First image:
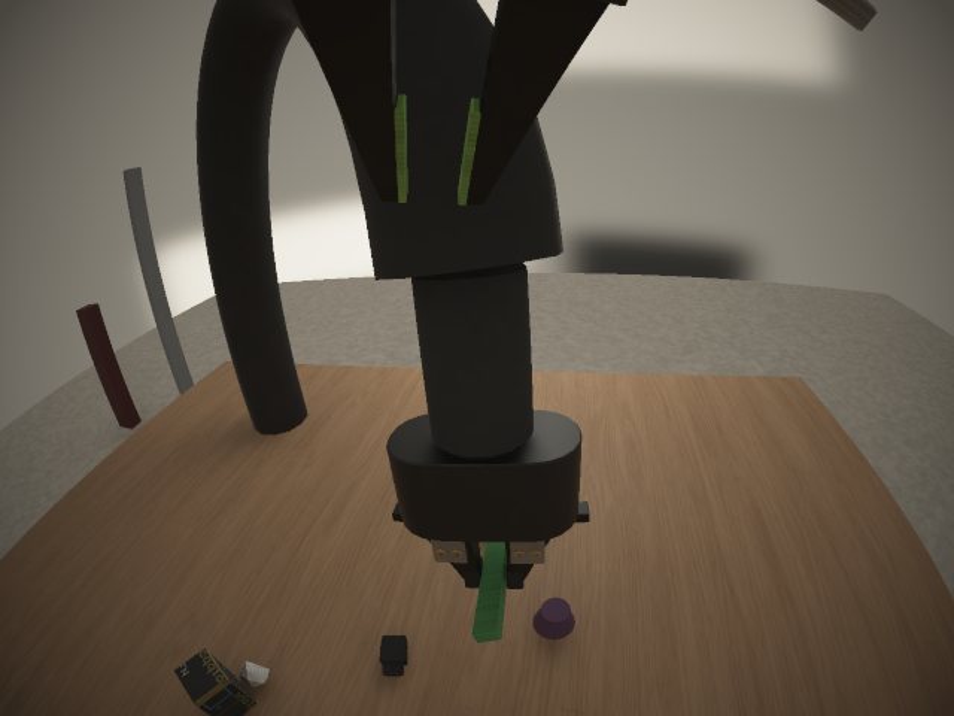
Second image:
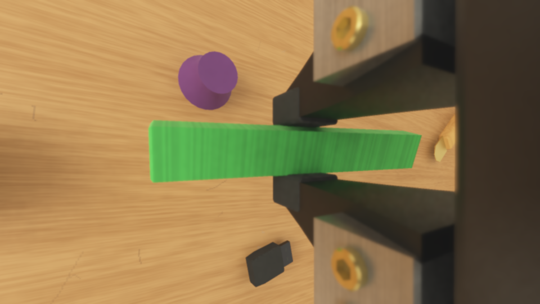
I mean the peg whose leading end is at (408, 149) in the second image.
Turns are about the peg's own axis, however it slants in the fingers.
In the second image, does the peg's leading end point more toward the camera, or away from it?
Away
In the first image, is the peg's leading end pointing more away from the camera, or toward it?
Toward
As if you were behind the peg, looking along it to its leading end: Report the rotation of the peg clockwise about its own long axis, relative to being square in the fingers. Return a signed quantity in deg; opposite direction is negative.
16.8
